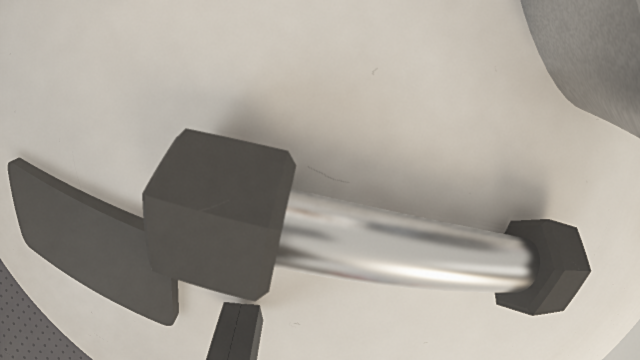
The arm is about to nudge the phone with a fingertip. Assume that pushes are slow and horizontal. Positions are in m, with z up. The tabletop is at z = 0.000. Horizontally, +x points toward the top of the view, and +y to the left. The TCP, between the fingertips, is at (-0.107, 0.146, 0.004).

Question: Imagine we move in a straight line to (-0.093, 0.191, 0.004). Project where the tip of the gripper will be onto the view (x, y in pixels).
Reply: (154, 279)

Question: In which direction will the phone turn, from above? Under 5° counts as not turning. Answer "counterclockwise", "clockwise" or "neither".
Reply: neither
